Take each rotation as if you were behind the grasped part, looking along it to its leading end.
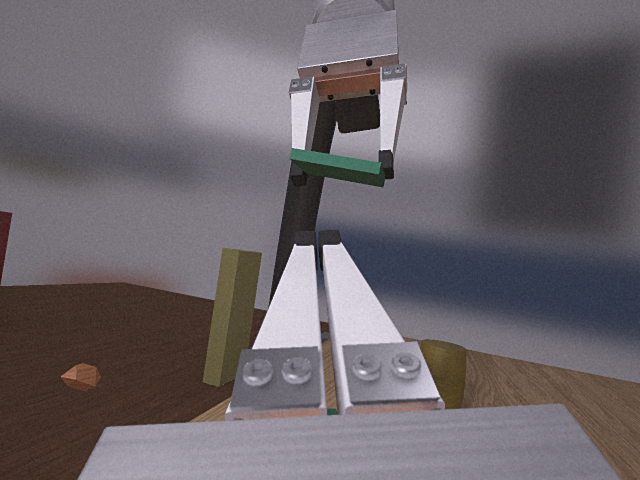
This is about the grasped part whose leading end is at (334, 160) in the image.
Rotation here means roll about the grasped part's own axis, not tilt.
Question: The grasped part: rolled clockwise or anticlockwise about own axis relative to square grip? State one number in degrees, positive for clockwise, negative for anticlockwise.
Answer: -15
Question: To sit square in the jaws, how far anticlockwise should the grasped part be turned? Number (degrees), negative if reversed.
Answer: -15
